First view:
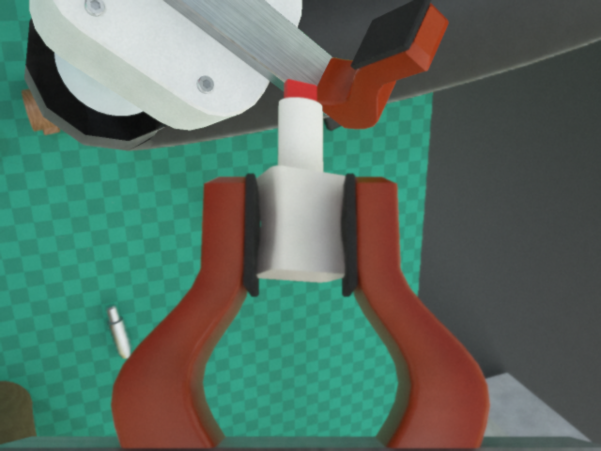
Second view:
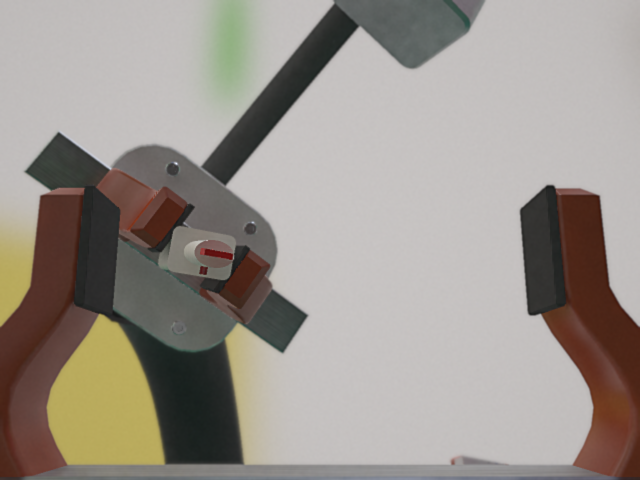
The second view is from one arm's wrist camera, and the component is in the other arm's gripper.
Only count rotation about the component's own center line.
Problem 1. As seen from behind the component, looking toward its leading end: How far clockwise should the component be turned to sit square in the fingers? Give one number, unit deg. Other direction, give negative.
-25.8
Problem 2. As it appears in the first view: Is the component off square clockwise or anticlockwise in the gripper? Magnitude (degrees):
25.8° clockwise
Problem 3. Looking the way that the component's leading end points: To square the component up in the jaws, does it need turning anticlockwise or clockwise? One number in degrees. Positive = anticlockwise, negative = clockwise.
25.8
